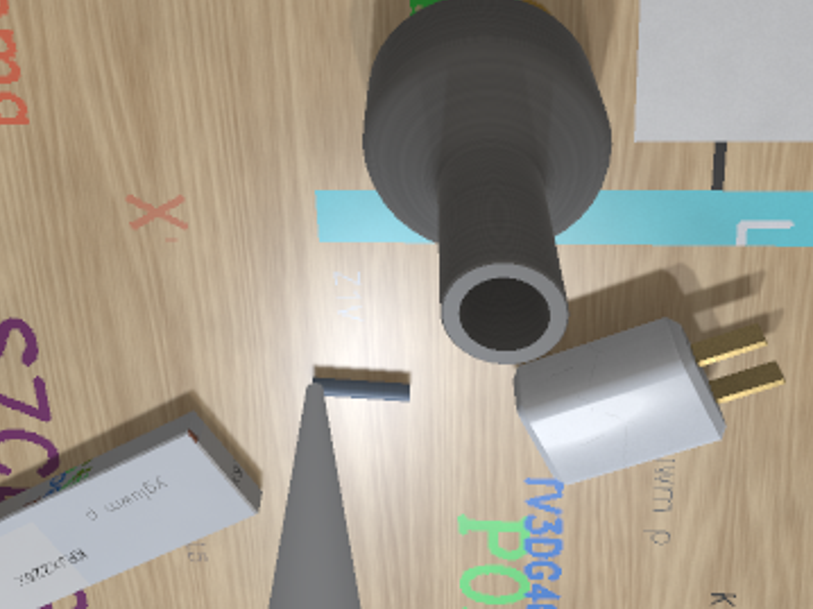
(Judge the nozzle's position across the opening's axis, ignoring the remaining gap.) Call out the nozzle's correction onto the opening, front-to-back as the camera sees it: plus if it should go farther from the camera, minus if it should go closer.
+22 mm

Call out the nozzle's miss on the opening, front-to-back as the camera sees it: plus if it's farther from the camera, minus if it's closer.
-22 mm

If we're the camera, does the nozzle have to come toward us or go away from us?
away from us

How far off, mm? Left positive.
28 mm

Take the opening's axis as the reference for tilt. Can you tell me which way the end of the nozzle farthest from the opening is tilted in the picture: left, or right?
Right
